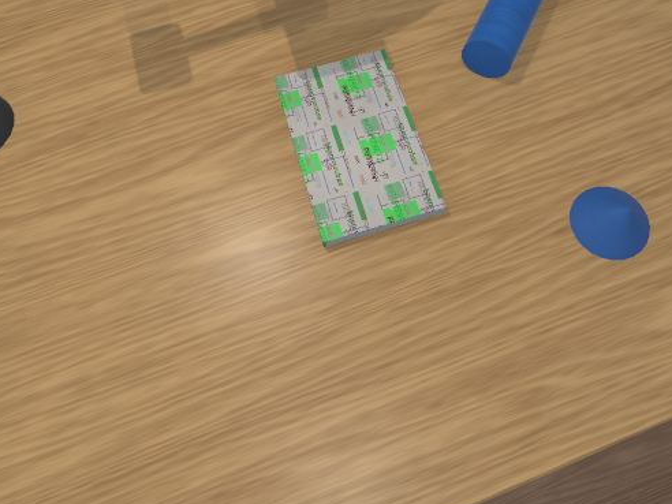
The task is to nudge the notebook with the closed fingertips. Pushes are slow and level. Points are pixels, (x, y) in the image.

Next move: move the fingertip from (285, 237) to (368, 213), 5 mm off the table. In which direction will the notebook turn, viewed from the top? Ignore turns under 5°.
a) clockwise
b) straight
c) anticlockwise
c
